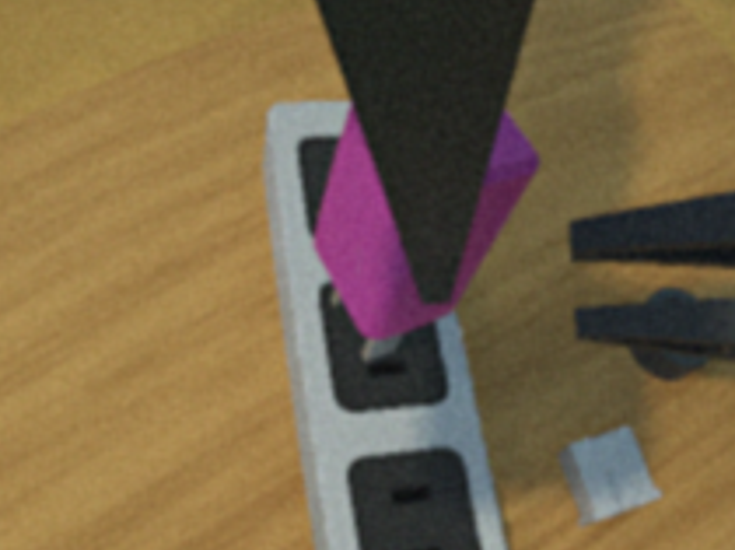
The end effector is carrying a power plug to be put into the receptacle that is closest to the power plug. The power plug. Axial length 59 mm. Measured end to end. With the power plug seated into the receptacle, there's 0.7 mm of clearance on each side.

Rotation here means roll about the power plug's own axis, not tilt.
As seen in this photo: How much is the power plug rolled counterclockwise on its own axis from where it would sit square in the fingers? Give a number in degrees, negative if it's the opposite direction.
28
